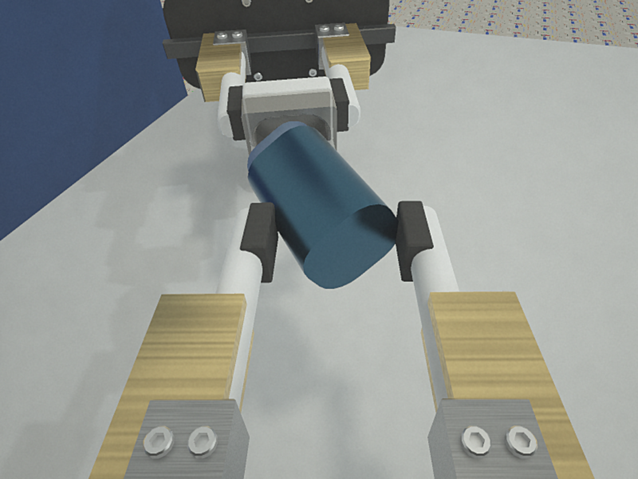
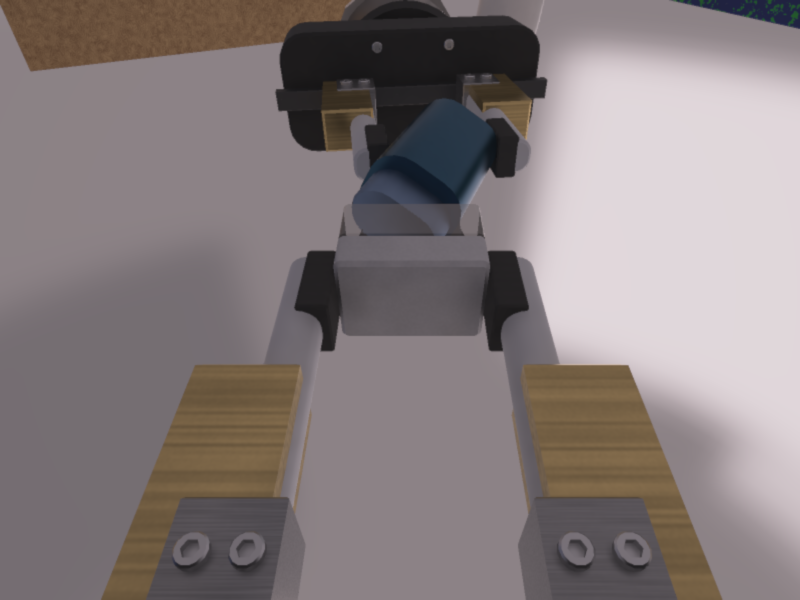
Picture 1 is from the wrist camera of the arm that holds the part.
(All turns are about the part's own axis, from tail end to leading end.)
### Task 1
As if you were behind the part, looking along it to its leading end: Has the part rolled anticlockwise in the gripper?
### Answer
yes
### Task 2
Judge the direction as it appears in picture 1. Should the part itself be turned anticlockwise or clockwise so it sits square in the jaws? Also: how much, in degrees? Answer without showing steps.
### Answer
clockwise, 28.3°
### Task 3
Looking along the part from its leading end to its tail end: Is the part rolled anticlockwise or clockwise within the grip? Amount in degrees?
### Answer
clockwise, 28.3°
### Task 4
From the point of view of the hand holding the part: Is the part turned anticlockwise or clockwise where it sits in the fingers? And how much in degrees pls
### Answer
anticlockwise, 28.3°
